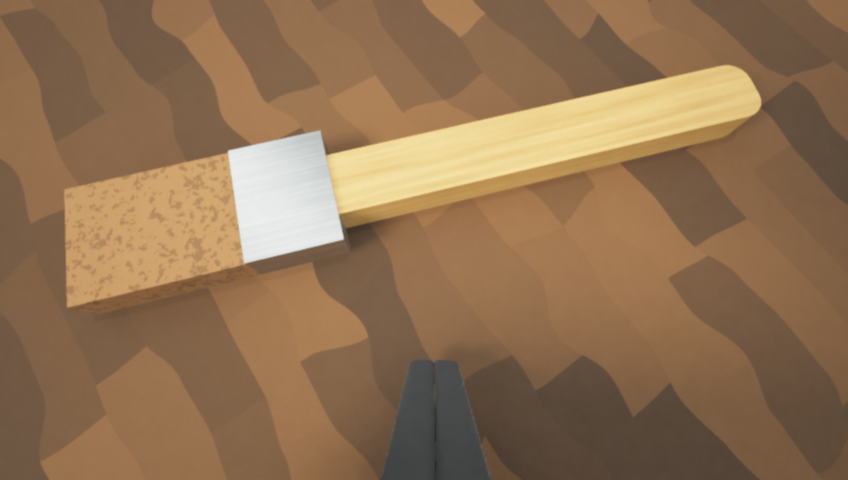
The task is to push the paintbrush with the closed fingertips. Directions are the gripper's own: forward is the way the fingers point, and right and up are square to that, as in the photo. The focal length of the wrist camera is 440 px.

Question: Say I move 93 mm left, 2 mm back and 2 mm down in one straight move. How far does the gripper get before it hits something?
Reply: All the way

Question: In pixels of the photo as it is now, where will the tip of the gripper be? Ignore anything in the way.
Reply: (63, 372)
